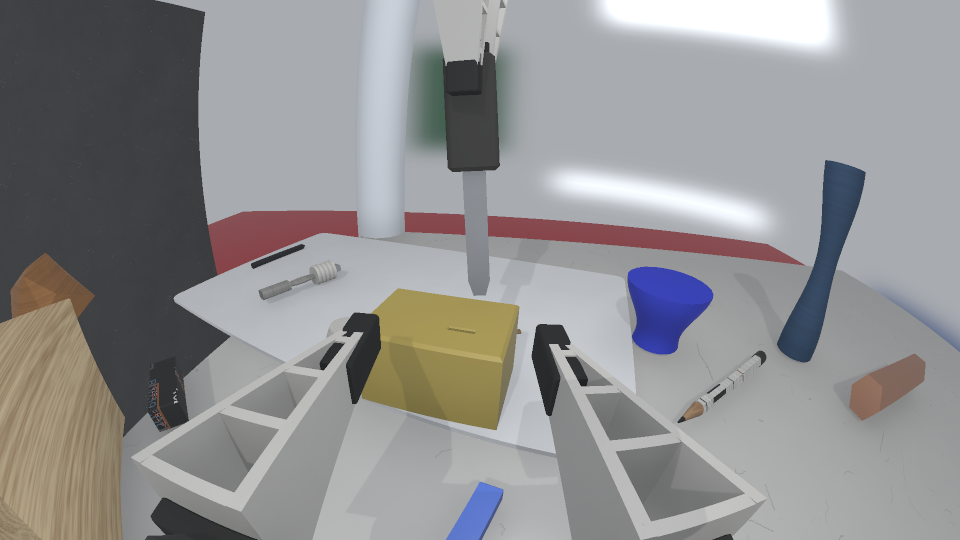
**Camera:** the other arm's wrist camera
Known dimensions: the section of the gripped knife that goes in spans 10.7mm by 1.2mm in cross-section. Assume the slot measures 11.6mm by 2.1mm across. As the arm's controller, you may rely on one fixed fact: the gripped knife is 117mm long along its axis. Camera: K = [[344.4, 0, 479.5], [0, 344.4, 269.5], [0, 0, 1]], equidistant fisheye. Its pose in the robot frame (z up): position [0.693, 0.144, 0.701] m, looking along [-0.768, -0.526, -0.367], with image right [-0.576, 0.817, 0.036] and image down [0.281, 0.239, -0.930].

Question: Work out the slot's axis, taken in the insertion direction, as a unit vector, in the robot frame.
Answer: [0.00, 0.00, -1.00]
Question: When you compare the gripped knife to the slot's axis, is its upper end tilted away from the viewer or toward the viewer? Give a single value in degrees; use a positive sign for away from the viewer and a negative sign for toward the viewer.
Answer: +3
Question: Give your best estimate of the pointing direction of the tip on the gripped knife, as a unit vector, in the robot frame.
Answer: [0.00, 0.10, -1.00]
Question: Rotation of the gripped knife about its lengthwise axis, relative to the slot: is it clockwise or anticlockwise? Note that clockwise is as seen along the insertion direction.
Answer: Anticlockwise
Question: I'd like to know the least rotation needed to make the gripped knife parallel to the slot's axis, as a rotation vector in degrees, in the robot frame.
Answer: [-5, 0, 0]
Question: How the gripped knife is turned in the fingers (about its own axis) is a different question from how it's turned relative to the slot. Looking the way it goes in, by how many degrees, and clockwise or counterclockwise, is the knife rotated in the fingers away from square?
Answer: It's rotated 12° counterclockwise away from square.
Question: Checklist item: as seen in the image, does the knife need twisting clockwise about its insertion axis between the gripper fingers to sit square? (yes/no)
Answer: Yes
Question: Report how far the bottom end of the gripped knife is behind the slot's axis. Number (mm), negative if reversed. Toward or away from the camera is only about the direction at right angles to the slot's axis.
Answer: +30.9
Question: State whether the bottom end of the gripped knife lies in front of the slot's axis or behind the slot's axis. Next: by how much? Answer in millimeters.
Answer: Behind, 30.9 mm
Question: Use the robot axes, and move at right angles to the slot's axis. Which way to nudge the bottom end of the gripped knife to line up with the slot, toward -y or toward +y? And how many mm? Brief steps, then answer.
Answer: Move to the right ≈ -7.9 mm, along [-0.58, 0.81, 0.00]
Move away from the viewer ≈ -30.9 mm, along [-0.81, -0.58, 0.00]
y: -7.9 × 0.81 + -30.9 × -0.58 = 11.5 mm
Answer: +y, 11.5 mm
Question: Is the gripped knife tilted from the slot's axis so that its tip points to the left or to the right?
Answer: Right
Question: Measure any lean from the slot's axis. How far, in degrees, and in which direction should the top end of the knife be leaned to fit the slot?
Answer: 4° to the right
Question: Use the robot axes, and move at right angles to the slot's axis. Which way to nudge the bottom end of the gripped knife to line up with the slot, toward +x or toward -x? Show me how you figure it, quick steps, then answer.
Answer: Move to the right ≈ -7.9 mm, along [-0.58, 0.81, 0.00]
Move away from the viewer ≈ -30.9 mm, along [-0.81, -0.58, 0.00]
x: -7.9 × -0.58 + -30.9 × -0.81 = 29.6 mm
Answer: +x
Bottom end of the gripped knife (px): [479, 295]
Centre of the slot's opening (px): [461, 329]
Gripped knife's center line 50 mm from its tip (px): [475, 195]
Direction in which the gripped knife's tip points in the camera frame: [0.04, 0.95, 0.31]
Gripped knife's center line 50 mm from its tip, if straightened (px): [483, 196]
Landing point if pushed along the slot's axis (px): [479, 298]
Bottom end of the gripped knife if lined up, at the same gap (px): [461, 326]
